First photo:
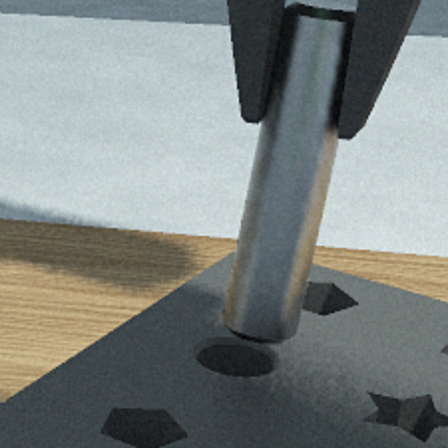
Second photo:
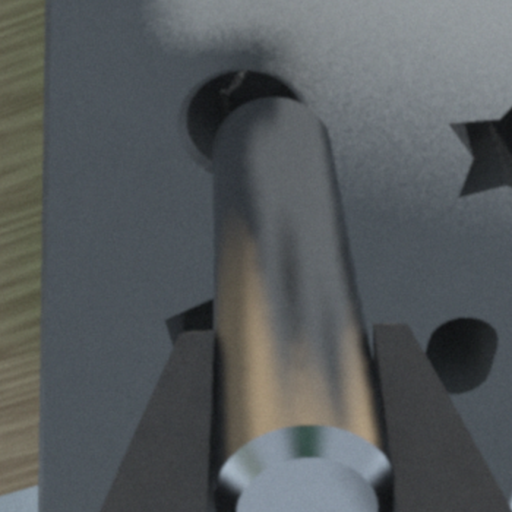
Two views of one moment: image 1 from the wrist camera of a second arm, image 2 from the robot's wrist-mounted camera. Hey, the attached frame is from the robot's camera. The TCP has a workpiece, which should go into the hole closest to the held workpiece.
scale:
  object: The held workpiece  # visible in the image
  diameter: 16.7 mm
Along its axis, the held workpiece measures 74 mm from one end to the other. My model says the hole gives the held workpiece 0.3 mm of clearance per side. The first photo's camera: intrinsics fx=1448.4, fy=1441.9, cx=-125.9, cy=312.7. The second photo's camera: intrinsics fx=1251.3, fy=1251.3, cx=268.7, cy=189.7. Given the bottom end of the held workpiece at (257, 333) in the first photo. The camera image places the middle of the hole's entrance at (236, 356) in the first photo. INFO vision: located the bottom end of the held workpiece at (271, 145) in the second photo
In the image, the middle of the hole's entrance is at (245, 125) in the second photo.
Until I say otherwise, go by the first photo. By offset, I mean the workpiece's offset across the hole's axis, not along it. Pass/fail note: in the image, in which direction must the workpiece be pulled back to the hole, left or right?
Left
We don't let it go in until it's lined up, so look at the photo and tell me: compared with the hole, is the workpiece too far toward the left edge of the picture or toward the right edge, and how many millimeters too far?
Toward the right edge, 3.9 mm
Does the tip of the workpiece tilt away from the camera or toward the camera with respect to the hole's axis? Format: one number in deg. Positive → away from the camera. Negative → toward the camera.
-6
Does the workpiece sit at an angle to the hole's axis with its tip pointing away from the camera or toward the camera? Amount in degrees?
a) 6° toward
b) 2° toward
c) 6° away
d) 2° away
a
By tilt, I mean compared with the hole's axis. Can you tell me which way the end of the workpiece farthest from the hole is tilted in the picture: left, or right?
Right
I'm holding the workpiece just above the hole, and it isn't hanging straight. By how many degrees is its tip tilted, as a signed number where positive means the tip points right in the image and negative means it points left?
-4°
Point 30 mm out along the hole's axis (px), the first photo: (252, 236)
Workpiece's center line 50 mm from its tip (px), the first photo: (302, 118)
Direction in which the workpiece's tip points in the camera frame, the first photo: [-0.10, 0.93, 0.36]
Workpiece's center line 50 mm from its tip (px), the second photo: (291, 352)
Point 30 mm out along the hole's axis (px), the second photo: (244, 252)
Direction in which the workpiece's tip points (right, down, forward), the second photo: [-0.04, -0.47, 0.88]
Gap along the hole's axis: 6.7 mm
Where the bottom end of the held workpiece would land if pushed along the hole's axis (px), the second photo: (271, 120)
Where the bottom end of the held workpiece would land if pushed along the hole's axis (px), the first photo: (253, 359)
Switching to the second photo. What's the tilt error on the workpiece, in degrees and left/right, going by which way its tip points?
2° left
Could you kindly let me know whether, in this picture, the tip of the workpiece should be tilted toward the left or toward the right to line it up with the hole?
The tip should be tilted toward the right.
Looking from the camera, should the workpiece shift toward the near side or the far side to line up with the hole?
Far side
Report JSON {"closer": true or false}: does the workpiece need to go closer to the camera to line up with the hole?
{"closer": false}
